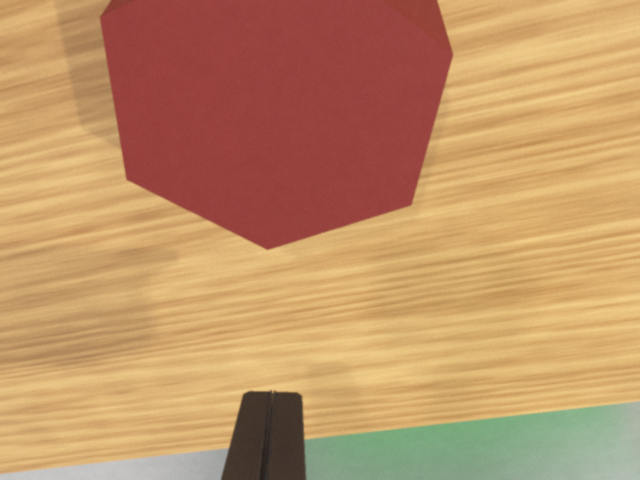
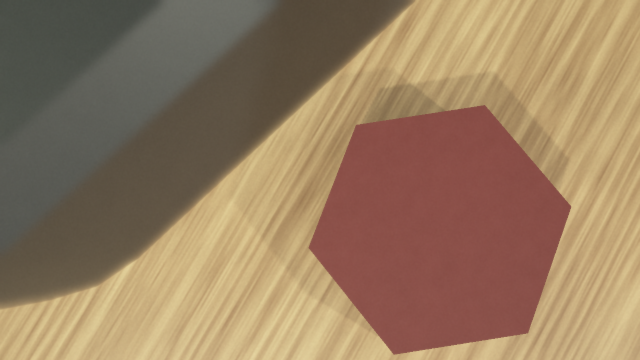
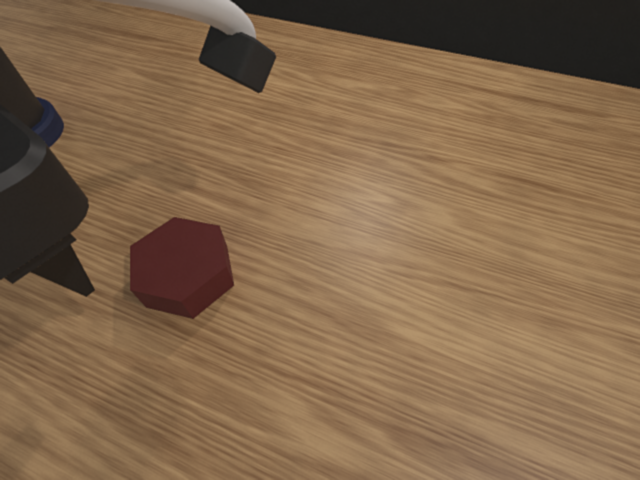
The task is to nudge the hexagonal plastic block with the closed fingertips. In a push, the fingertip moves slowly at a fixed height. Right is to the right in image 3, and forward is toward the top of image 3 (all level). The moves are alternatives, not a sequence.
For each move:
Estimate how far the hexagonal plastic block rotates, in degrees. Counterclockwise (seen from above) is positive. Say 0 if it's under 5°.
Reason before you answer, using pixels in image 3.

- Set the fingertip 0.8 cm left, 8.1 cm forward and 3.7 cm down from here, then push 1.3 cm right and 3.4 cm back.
Center of mass: (183, 266)
Path: (138, 218) to (141, 254)
Looking along the push, its line passes 2.5 cm right of the center of mass.
Pushing on the right turns it counterclockwise.
Answer: 16

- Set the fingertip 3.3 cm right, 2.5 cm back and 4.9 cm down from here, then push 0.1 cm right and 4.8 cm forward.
Center of mass: (183, 266)
Path: (161, 358) to (178, 292)
The line of the push goes through the center of mass.
That leaves almost no lever to turn it.
Answer: 0
